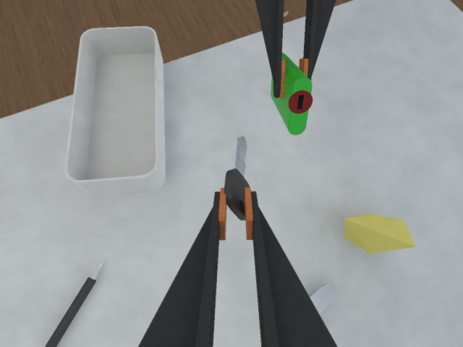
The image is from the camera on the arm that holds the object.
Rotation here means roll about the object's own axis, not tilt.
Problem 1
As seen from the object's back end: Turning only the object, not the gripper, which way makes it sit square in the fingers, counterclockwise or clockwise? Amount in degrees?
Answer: clockwise, 27.7°
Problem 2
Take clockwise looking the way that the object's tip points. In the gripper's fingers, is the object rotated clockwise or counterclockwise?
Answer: counterclockwise
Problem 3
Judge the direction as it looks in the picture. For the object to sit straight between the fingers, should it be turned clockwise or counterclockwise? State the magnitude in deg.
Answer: clockwise, 27.7°
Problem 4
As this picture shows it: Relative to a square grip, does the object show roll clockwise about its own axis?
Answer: no
